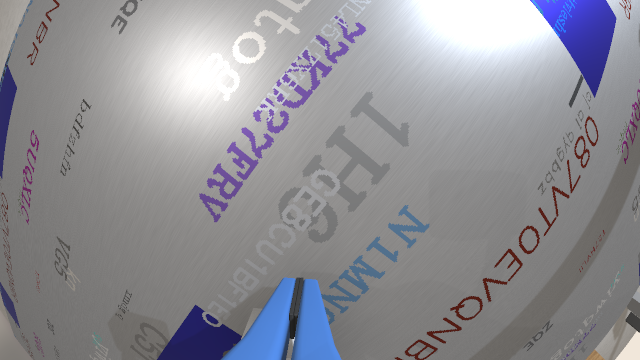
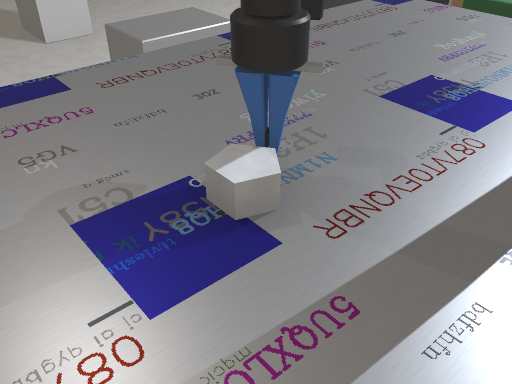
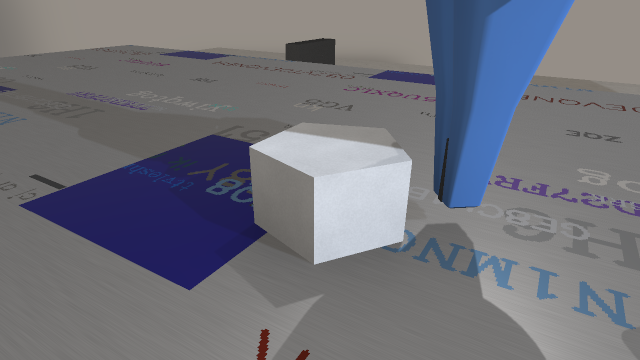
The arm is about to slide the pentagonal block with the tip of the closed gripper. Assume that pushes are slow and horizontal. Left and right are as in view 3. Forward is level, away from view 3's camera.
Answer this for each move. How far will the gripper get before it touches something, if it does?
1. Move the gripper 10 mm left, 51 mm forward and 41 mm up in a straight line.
All the way
